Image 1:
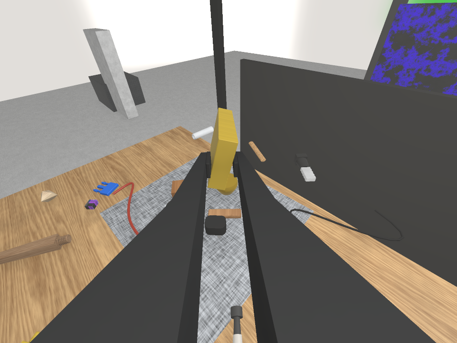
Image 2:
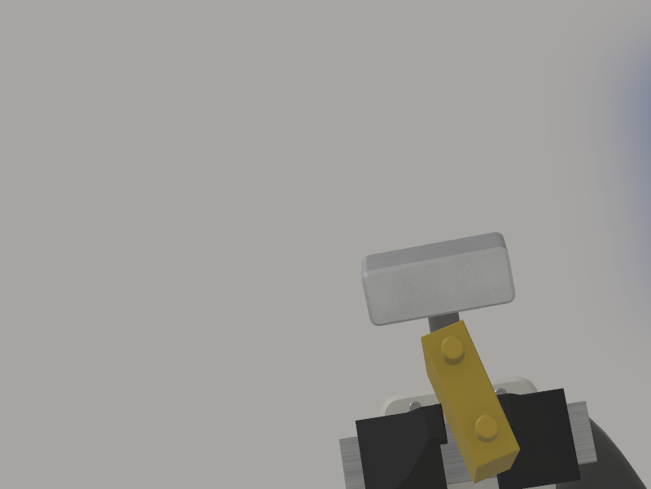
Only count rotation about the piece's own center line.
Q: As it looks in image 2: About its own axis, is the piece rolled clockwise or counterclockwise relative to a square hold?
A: Counterclockwise
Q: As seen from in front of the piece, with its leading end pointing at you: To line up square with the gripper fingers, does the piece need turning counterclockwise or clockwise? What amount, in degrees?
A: 14 degrees clockwise
